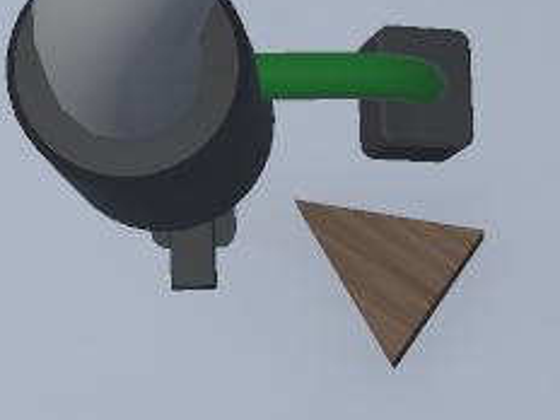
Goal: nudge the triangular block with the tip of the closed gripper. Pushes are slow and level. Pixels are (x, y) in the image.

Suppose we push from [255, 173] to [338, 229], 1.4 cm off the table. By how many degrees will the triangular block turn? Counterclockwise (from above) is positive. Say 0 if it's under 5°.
0
